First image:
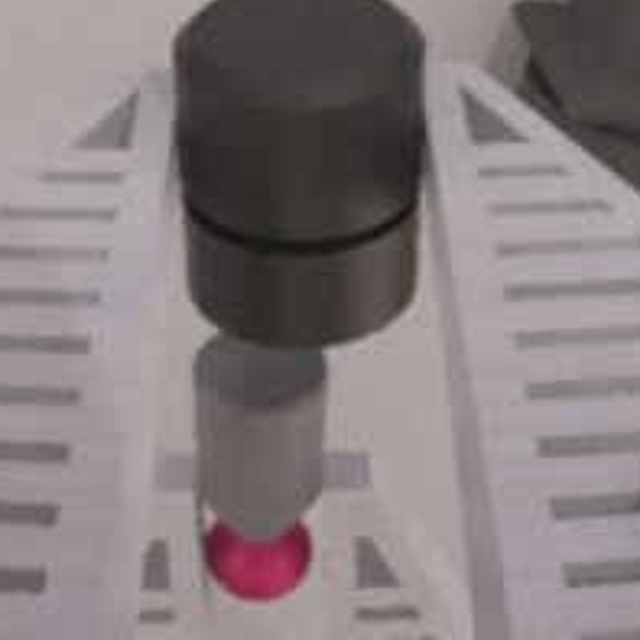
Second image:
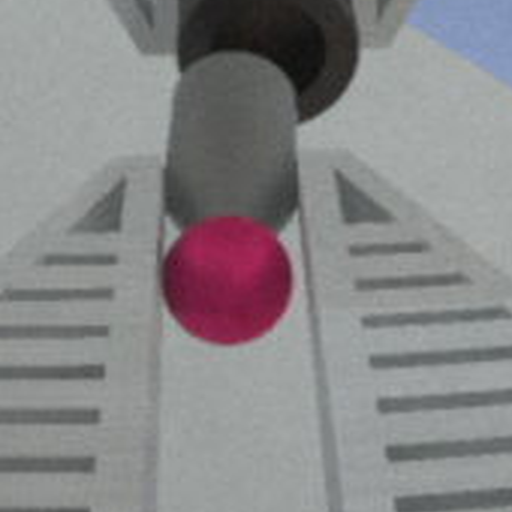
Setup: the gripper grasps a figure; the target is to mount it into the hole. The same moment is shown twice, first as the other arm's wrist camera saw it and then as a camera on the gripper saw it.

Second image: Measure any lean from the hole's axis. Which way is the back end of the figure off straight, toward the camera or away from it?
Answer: Away from the camera, by 3°.
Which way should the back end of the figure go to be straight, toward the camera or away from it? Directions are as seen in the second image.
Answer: Toward the camera, by 3°.
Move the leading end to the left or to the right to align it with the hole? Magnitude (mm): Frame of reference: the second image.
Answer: right, 4.0 mm
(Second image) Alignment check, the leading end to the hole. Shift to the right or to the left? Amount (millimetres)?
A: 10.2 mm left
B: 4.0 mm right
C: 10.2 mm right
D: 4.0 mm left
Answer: B
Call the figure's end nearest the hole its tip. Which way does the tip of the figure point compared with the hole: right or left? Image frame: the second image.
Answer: Right
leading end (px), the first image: [260, 364]
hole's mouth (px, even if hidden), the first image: [301, 279]
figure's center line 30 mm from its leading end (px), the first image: [258, 554]
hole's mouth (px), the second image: [268, 53]
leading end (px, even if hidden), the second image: [233, 102]
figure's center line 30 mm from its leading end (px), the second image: [226, 286]
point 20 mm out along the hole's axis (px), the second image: [274, 146]
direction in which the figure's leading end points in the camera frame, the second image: [0.02, -0.43, 0.90]
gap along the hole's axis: 10.6 mm
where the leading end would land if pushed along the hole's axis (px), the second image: [232, 55]
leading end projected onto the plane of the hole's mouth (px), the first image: [257, 278]
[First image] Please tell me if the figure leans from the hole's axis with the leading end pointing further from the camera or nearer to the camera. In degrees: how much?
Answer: nearer, 3°
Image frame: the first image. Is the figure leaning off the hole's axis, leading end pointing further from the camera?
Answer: no
